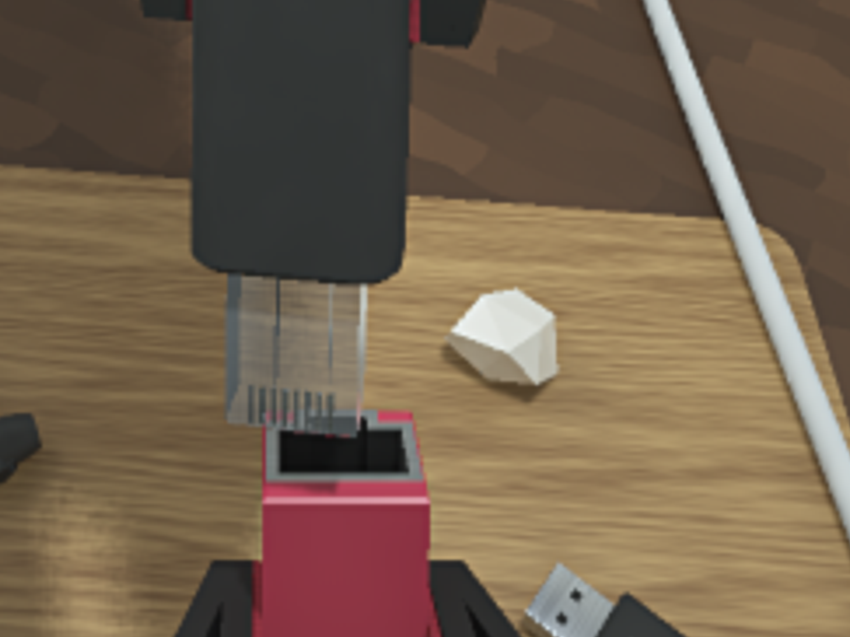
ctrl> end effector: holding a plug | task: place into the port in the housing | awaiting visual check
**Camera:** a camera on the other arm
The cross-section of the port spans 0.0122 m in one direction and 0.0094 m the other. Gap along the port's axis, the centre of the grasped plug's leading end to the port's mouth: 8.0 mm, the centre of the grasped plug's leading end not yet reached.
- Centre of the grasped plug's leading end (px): (295, 412)
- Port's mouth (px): (341, 451)
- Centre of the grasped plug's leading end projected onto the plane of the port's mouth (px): (295, 493)
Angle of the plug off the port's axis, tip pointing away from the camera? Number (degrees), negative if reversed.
-1
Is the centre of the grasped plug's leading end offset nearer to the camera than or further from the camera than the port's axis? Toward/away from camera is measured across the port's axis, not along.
Nearer
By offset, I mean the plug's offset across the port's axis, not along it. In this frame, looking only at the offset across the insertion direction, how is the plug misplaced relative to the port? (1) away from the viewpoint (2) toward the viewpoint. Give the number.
2
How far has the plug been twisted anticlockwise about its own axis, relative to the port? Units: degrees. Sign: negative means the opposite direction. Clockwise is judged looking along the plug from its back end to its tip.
-10
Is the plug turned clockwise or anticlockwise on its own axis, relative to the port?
Clockwise
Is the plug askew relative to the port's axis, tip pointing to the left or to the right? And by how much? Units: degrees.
1° left
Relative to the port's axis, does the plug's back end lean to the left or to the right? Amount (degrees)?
1° right
